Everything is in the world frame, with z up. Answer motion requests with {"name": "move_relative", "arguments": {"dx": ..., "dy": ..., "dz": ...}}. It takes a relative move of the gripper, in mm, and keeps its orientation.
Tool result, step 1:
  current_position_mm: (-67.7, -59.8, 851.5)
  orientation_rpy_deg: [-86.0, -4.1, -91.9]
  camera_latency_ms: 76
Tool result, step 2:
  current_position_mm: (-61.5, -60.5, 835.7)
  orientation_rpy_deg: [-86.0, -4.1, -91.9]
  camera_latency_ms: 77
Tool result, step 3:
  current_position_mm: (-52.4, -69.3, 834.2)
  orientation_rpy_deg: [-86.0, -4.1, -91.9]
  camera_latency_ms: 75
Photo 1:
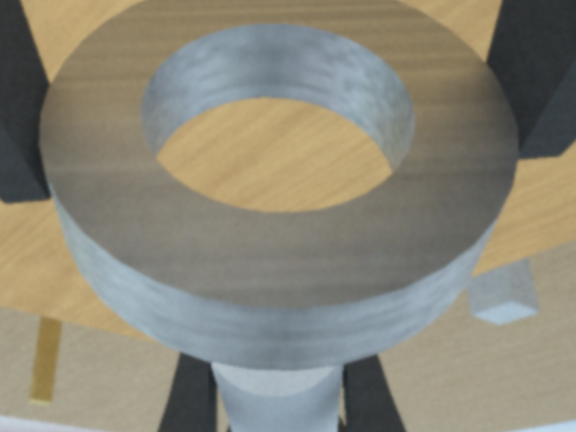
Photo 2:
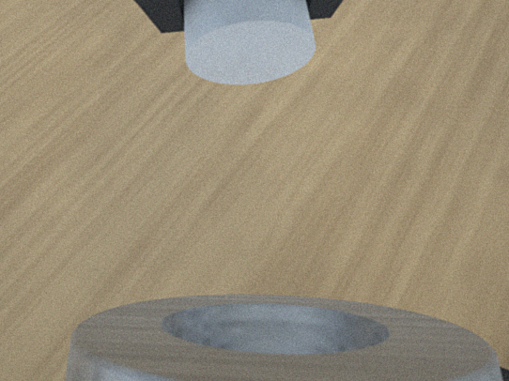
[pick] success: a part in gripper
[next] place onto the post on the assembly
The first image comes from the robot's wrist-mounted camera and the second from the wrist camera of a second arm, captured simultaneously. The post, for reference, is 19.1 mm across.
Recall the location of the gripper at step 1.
(-67.7, -59.8, 851.5)
